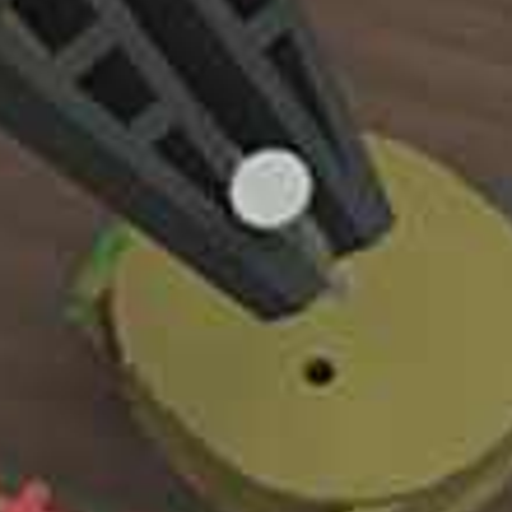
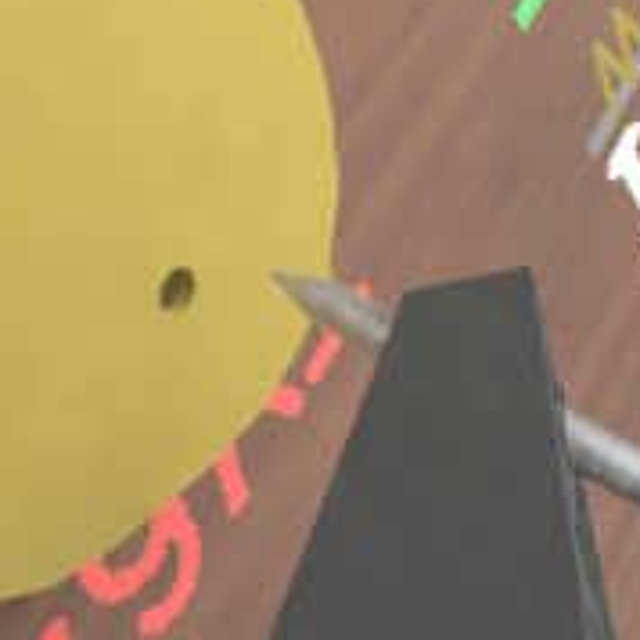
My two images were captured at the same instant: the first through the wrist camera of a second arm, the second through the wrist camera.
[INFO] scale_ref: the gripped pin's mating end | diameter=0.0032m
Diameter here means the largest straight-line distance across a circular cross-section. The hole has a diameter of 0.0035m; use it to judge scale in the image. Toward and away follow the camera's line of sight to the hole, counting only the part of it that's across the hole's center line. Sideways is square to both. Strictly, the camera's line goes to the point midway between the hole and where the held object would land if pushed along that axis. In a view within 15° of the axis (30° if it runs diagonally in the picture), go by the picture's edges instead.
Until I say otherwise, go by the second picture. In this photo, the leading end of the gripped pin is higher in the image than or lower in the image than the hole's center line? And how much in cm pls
0.29 cm higher
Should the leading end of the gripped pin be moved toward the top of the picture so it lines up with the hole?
no
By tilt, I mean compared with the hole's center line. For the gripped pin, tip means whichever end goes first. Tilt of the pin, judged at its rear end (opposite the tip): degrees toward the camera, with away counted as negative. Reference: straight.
-17°
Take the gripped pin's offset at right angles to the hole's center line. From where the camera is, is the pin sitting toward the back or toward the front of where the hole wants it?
front
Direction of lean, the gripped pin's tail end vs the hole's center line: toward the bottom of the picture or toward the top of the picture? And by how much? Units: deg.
13° down
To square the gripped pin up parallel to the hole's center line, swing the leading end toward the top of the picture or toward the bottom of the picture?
down
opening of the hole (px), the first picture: [319, 371]
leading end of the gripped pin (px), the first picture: [346, 298]
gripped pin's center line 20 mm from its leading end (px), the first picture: [303, 236]
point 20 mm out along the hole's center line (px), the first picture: [317, 260]
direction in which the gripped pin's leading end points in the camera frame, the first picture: [0.23, 0.19, 0.95]
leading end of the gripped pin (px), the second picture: [272, 272]
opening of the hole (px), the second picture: [177, 291]
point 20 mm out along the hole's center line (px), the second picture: [383, 348]
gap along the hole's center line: 1.03 cm
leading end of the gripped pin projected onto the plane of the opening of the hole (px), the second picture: [170, 246]
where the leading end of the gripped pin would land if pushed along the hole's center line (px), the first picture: [345, 353]
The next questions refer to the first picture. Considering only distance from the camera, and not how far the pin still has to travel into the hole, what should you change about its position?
Move it closer to the camera
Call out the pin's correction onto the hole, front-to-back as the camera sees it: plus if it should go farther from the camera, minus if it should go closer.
-2.2 mm
